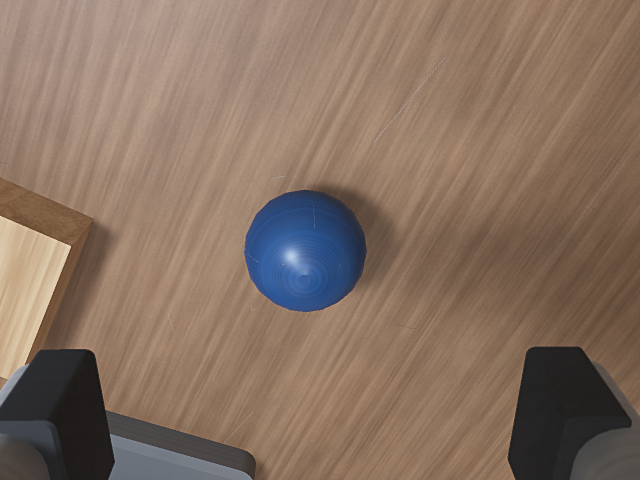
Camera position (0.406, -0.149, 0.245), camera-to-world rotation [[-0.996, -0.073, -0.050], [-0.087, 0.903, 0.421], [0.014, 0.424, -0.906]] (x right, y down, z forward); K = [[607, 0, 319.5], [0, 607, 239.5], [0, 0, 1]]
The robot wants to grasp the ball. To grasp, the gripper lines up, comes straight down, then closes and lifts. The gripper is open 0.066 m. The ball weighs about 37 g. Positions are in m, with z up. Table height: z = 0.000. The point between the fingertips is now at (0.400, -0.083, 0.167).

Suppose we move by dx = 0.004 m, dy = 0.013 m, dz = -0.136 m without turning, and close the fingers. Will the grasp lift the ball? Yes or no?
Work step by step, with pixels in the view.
Open fingertips: (209, 188) and (387, 188)
Their height above the table: 0.031 m
Way in: clear.
The fingers overlap it by 0.009 m from their tips.
They meet a corner or a slope.
That's too steep for friction to hold.
Answer: No
